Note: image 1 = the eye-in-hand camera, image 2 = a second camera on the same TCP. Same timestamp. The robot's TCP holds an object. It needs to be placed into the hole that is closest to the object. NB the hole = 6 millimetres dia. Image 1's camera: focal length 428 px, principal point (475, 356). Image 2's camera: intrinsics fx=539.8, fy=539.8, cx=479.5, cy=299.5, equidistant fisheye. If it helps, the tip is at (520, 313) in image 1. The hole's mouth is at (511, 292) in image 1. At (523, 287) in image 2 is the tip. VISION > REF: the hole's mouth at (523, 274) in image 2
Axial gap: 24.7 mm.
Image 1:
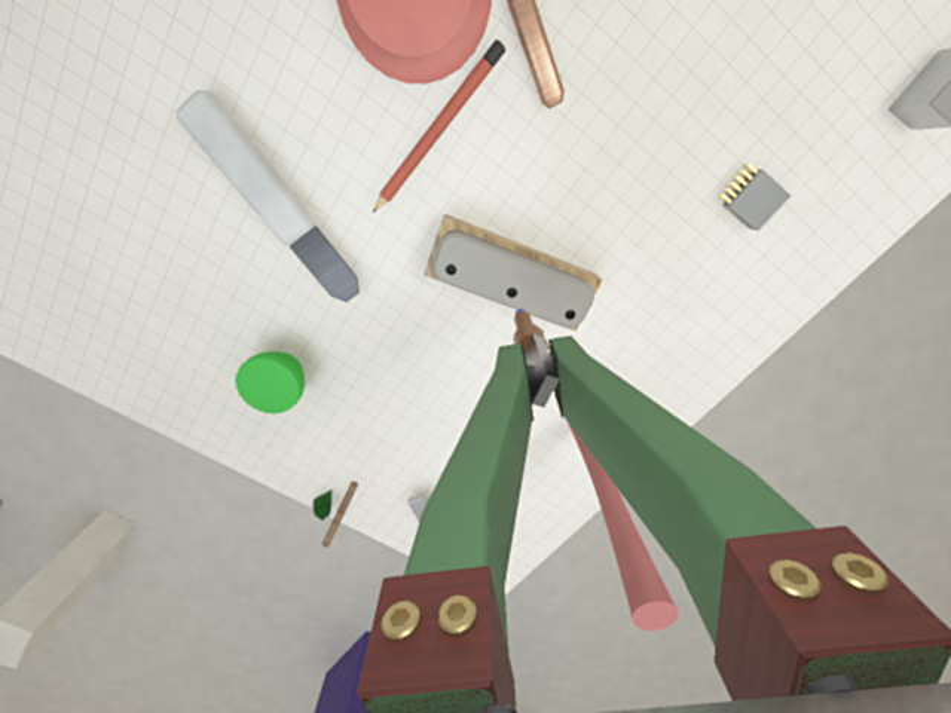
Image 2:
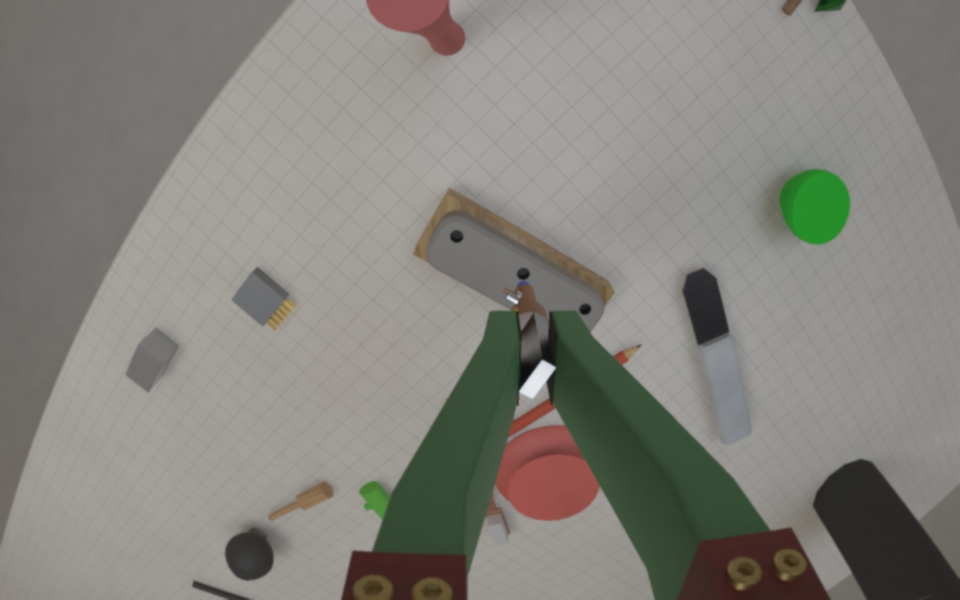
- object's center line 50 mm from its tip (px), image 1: (535, 361)
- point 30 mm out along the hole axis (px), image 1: (516, 310)
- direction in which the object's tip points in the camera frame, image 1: [-0.02, -0.44, 0.90]
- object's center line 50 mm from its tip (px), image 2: (531, 343)
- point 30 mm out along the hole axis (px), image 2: (529, 301)
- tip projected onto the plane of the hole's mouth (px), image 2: (519, 266)
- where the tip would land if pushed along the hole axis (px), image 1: (516, 298)
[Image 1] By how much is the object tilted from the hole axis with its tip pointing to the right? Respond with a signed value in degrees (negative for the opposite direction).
-1
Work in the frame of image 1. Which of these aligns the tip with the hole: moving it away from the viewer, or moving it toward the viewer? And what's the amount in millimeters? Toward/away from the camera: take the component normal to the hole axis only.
toward, 4 mm
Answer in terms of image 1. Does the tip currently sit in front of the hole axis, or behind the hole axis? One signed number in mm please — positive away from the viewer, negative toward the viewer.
4
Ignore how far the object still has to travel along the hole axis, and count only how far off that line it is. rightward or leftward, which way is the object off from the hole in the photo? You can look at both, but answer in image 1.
rightward
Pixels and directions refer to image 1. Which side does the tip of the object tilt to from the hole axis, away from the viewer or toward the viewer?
toward
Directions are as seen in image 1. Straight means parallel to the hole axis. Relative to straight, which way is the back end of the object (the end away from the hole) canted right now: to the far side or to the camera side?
Far side
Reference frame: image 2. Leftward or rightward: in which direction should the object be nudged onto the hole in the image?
Rightward
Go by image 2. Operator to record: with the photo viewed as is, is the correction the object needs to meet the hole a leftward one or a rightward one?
Rightward
